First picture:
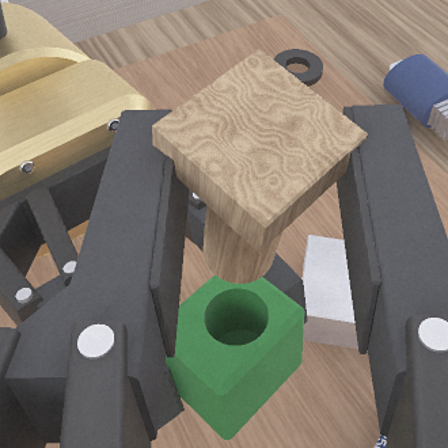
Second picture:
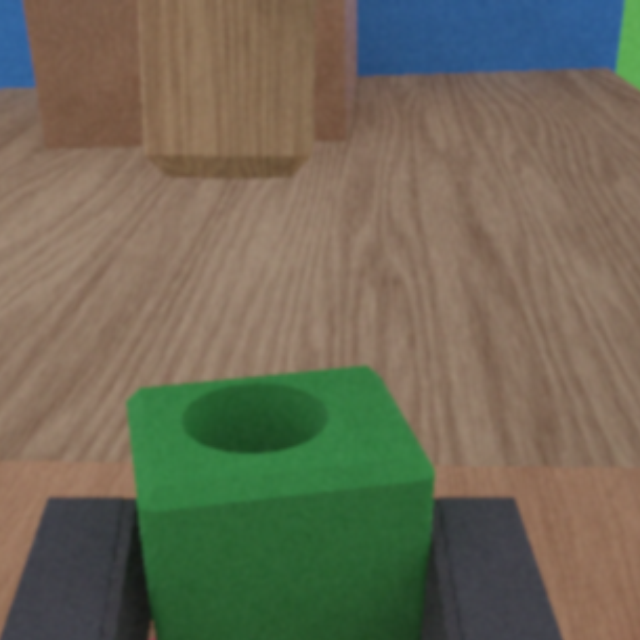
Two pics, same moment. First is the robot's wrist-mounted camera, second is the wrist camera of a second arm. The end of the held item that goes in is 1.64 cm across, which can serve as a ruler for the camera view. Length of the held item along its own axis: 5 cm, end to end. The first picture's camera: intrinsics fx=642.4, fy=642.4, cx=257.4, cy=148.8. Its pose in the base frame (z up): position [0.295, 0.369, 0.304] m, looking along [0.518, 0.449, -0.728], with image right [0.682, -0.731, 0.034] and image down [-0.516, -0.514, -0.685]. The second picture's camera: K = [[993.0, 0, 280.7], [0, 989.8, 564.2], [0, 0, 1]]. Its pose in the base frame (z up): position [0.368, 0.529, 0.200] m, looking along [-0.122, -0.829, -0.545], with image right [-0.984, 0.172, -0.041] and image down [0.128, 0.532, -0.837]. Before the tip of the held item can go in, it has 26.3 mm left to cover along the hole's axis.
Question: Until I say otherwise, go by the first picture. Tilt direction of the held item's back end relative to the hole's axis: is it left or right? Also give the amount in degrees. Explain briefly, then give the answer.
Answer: Tip at (238, 253)
50 mm back along its center line: (262, 128)
If it were straight, that would be at (226, 82)
The difference has a component of 30.8 px right
At about 5.85 px/mm, that's 30.8 / 5.85 = 5.3 mm
Its back end leans asin(5.3 / 50) = 6° that way, so its tip points left
Answer: Right, 6°
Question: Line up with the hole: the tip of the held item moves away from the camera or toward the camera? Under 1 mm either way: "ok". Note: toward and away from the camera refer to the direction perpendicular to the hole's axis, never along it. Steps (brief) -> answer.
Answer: The first picture: tip at (238, 253), hole at (236, 316)
The second picture: tip at (229, 176), hole at (255, 416)
Let g be the gap along the axis, d the offset away from the first picture's camera, and s the offset to the right in the first picture
s ≈ 1.6 mm
In the first picture it looks 13.9 mm out along the axis: 0.52 g + 0.85 d - 0.01 s = 13.9
In the second picture it looks 23.5 mm out along the axis: 0.88 g - 0.39 d + 0.27 s = 23.5
Solving: g = 26.3 mm, d = 0.3 mm
Answer: ok
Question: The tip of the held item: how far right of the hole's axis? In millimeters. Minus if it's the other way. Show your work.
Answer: Tip at (238, 253), hole at (236, 316)
Gap along the axis ≈ 26.3 mm
Pushed straight in, it lands at (242, 314)
Its miss has a component of 6.2 px right
Scale that way ≈ 3.87 px/mm
Offset = 6.2 / 3.87 = 1.6 mm
Answer: +1.6
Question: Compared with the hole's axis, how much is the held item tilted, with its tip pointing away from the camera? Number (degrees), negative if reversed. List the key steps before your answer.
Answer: Tip at (238, 253)
50 mm back along its center line: (262, 128)
If it were straight, that would be at (226, 82)
The difference has a component of 41.9 px toward the camera
At about 3.8 px/mm, that's 41.9 / 3.8 = 11.0 mm
Its back end leans asin(11.0 / 50) = 13° that way, so its tip points away from the camera
Answer: +13
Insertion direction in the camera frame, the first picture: [0.02, 0.72, 0.70]
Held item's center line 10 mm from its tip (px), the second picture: (227, 63)
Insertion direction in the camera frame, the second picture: [0.02, 0.80, 0.60]
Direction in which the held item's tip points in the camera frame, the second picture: [-0.01, 0.92, 0.39]
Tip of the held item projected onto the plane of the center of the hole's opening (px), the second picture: (241, 414)
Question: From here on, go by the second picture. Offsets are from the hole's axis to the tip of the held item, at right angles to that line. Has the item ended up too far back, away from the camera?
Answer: Yes
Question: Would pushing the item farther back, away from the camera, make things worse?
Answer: Yes
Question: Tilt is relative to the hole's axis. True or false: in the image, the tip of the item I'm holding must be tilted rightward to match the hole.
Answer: True
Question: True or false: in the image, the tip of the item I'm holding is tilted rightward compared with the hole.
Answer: False
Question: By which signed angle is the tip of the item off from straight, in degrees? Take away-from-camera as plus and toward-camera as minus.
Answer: -14°
